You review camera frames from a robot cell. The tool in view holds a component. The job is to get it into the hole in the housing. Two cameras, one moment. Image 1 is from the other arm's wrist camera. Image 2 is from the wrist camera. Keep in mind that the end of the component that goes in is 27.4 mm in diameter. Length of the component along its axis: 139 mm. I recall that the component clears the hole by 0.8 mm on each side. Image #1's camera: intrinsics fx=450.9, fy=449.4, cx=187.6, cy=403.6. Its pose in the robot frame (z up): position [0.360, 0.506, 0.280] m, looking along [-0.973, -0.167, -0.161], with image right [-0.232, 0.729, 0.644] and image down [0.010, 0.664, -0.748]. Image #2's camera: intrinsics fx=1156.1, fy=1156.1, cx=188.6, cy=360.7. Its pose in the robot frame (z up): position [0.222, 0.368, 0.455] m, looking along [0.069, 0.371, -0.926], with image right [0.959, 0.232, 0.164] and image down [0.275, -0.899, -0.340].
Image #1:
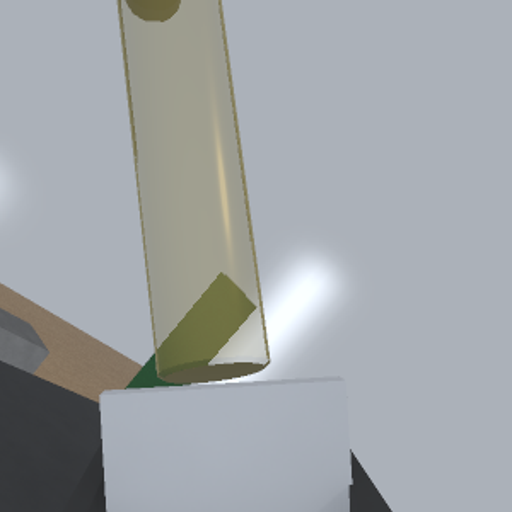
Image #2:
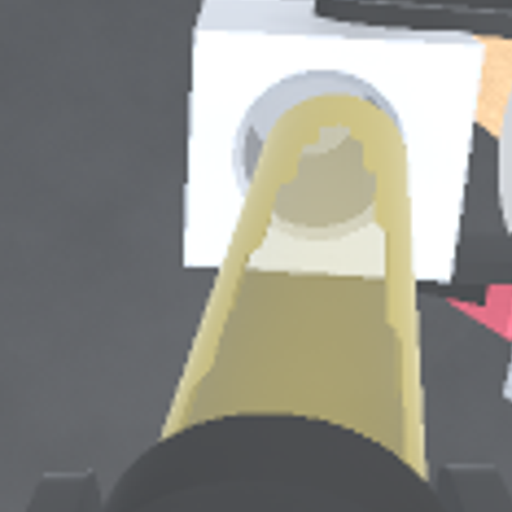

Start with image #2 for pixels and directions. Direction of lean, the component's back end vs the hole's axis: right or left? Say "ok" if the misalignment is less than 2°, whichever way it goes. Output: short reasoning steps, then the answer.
Tip at [333, 165]
50 mm back along its center line: [320, 260]
If it were straight, that would be at [356, 246]
The difference has a component of 35.5 px left
At about 6.77 px/mm, that's 35.5 / 6.77 = 5.2 mm
Its back end leans asin(5.2 / 50) = 6° that way, so its tip points right
Answer: Left
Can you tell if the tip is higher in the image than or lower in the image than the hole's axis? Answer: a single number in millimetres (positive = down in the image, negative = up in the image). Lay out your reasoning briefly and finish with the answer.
Tip at [333, 165], hole at [319, 157]
Gap along the axis ≈ 3.5 mm
Pushed straight in, it lands at [332, 161]
Its miss has a component of 3.4 px down in the image
Scale that way ≈ 5.2 px/mm
Offset = 3.4 / 5.2 = 0.7 mm
Answer: 0.7
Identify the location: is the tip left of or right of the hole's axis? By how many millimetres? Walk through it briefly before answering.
Tip at [333, 165], hole at [319, 157]
Gap along the axis ≈ 3.5 mm
Pushed straight in, it lands at [332, 161]
Its miss has a component of 13.6 px right
Scale that way ≈ 5.28 px/mm
Offset = 13.6 / 5.28 = 2.6 mm
Answer: Right, 2.6 mm
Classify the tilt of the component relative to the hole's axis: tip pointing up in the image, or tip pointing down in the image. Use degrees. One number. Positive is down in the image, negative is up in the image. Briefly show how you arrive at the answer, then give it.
Tip at [333, 165]
50 mm back along its center line: [320, 260]
If it were straight, that would be at [356, 246]
The difference has a component of 15.3 px down in the image
At about 6.45 px/mm, that's 15.3 / 6.45 = 2.4 mm
Its back end leans asin(2.4 / 50) = 3° that way, so its tip points up in the image
Answer: -3
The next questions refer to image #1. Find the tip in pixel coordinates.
[214, 374]
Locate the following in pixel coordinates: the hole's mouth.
[216, 388]
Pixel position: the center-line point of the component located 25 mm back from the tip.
[202, 275]
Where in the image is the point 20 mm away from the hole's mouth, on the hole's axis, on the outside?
[211, 308]
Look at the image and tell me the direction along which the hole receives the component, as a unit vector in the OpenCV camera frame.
[0.06, 1.00, 0.00]
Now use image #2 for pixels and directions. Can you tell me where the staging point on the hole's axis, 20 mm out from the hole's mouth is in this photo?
[325, 184]
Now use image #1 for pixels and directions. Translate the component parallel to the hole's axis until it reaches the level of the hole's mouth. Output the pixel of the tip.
[214, 388]
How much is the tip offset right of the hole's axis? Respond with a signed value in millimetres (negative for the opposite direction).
-0.4
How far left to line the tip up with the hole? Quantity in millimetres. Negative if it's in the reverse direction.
-0.4
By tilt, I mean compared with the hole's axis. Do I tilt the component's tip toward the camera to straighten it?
No.
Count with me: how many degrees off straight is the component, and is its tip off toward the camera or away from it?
6 degrees, toward the camera.
